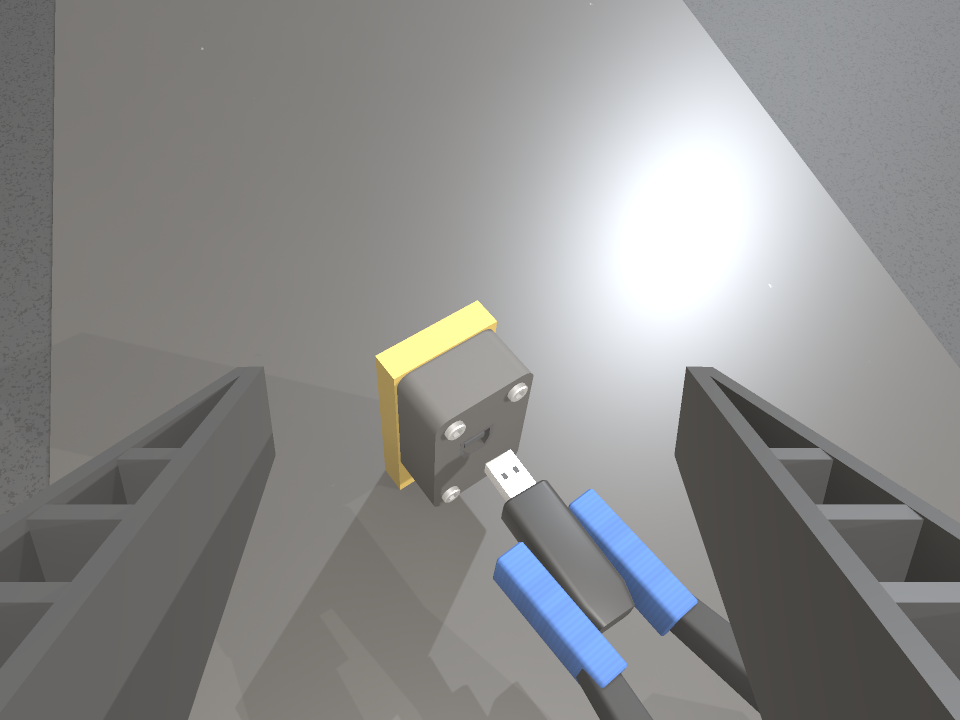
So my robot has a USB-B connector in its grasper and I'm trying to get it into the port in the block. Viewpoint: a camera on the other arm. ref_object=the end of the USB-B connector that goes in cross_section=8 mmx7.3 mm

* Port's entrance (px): (476, 442)
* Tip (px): (496, 462)
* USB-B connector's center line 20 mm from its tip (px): (541, 522)
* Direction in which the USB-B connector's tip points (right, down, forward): [-0.55, -0.71, 0.44]
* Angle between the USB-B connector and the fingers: 5.0 degrees
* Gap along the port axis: 8 mm
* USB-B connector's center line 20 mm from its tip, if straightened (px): (544, 520)
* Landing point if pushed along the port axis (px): (479, 441)
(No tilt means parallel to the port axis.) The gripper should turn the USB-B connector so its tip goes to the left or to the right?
So the tip goes to the left.
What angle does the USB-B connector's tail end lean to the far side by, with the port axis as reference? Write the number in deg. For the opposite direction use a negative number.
-0.9
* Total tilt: 2.9 degrees
